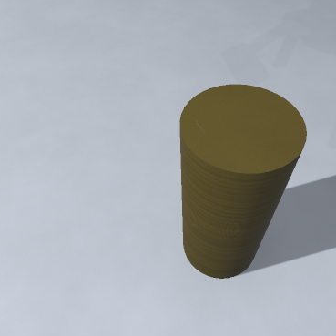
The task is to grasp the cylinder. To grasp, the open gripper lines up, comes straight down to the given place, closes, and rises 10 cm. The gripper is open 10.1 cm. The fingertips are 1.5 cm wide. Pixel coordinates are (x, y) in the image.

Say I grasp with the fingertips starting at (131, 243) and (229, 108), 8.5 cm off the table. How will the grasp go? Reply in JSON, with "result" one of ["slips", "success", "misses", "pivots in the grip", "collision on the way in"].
{"result": "slips"}
